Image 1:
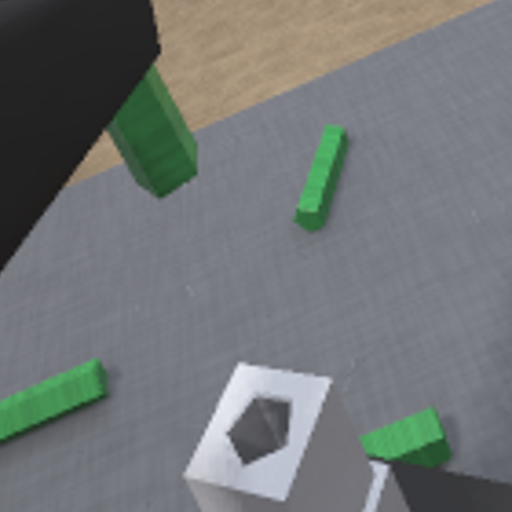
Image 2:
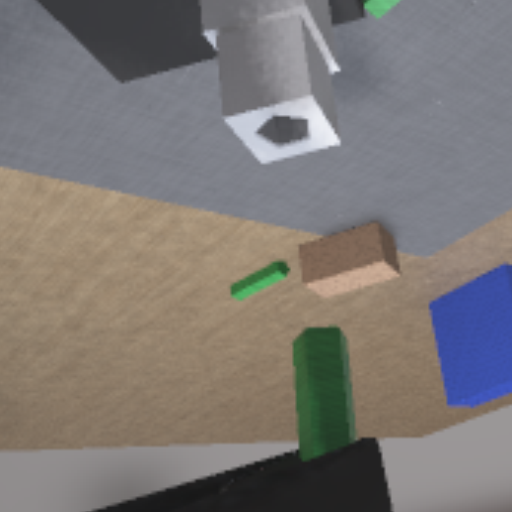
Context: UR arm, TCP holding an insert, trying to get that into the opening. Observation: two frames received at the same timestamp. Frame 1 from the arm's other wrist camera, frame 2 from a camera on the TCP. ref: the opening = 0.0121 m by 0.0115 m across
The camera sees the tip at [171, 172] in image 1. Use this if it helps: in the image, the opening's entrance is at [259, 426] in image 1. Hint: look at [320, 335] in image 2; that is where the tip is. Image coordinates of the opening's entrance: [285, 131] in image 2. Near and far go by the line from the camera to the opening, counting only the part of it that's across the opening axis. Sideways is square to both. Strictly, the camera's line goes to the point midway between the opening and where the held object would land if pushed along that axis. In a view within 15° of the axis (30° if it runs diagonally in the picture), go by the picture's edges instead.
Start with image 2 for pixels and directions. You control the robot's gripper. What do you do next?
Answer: Tilt the insert's back end 3° to the right and 5° further from the camera, pivoting on its tip. Twist it 13° clockwise, as seen from its back end. Shift the insert 1.9 mm to the left and 5.9 mm nearer to the camera. Then push it straight in.
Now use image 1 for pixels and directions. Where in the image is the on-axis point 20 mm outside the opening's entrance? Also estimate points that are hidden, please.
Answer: [214, 332]
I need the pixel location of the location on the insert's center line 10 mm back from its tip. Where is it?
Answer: [146, 125]
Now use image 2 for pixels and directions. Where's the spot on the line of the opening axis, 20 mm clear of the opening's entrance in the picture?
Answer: [295, 211]
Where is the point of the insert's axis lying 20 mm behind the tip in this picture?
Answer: [328, 429]
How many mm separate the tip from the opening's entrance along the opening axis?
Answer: 46.3 mm
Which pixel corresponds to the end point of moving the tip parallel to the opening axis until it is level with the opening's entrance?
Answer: [295, 145]
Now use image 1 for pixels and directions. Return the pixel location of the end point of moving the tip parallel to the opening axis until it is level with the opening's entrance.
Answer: [274, 391]
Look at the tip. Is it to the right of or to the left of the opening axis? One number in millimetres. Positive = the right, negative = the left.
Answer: 4.7
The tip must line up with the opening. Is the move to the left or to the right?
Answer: Left
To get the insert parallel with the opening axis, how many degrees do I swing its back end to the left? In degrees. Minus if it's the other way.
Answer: -3
